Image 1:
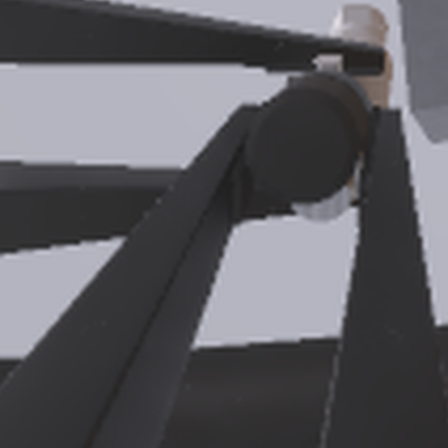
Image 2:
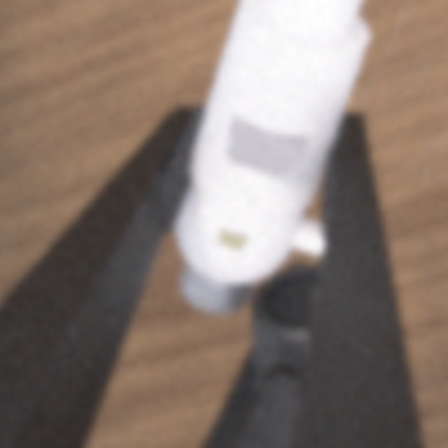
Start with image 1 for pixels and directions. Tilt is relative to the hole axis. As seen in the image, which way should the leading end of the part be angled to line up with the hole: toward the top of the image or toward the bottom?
top
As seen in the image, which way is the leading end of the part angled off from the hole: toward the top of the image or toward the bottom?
bottom
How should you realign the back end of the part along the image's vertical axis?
Tilt it down
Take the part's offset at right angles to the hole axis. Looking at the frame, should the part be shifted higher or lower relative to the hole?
Higher
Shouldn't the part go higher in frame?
Yes
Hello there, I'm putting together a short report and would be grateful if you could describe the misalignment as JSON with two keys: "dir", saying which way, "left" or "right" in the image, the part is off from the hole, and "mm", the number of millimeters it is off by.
{"dir": "left", "mm": 1.1}
